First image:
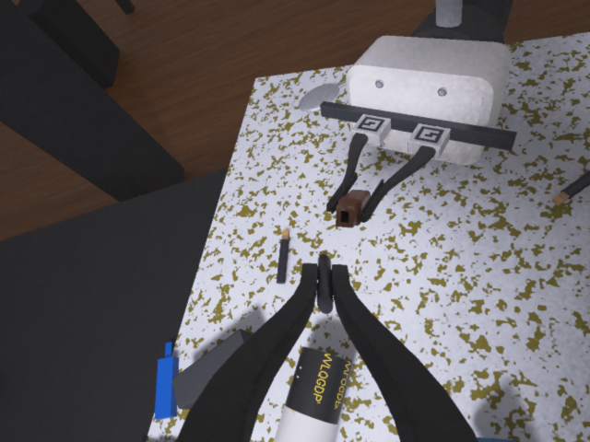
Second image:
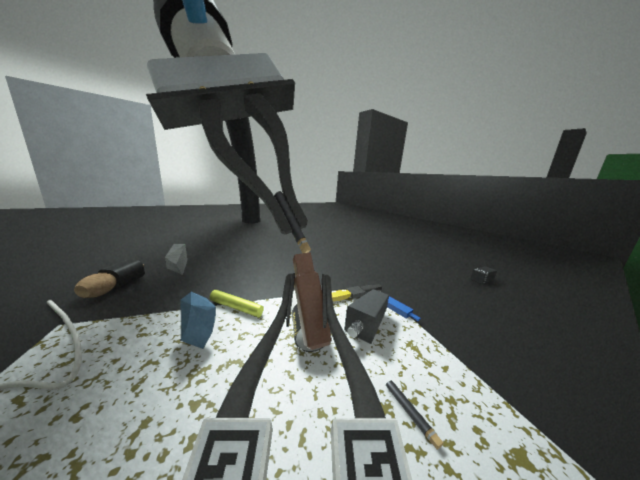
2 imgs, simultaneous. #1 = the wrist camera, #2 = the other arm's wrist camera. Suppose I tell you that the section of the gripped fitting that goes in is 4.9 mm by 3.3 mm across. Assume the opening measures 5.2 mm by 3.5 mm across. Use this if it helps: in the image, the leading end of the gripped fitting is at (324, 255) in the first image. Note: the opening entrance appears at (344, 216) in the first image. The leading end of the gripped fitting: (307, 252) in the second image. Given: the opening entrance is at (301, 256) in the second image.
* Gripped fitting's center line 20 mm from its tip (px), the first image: (324, 274)
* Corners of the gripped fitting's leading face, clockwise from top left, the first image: (319, 251), (326, 249), (329, 259), (322, 261)
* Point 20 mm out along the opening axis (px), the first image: (334, 227)
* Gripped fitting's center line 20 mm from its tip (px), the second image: (292, 224)
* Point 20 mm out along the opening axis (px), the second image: (294, 220)
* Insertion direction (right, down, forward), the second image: [0.21, 0.93, -0.32]
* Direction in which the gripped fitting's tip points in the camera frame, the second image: [0.45, 0.84, -0.29]
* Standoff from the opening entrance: 6.6 mm
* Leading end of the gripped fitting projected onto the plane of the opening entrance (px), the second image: (309, 262)
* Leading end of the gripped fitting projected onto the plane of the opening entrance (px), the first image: (328, 251)
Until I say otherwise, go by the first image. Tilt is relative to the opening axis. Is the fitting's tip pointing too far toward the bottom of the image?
No
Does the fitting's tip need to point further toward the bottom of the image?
Yes
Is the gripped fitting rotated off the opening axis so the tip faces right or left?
Left
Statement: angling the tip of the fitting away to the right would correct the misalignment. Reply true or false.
true
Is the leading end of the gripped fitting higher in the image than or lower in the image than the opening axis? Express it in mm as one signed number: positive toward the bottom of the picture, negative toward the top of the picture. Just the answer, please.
16.5
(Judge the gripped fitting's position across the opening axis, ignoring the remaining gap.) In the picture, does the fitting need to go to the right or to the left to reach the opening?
It needs to go to the right.
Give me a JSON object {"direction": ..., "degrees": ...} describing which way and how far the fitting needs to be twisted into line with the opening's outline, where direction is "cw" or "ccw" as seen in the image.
{"direction": "cw", "degrees": 17}
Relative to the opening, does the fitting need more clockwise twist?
Yes.
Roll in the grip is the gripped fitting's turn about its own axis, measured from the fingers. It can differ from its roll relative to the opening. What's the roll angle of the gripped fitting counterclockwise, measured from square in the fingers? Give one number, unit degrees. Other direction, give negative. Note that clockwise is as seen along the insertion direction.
18
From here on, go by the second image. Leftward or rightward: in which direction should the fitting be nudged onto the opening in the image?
Leftward
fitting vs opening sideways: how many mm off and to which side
3.4 mm, right
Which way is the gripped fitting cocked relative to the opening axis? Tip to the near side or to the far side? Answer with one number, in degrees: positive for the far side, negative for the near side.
0
